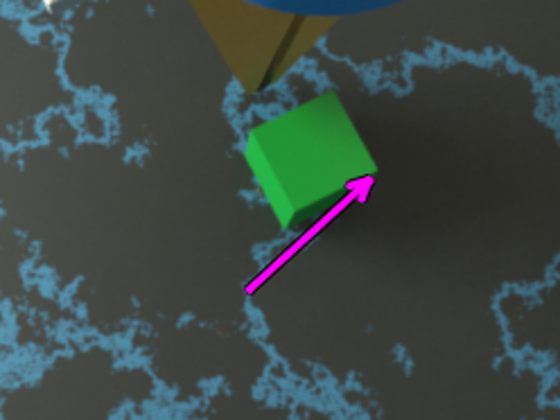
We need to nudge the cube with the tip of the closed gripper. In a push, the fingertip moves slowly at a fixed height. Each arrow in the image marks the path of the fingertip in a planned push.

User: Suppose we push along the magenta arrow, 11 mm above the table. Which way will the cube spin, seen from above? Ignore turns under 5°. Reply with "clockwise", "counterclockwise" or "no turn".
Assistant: counterclockwise
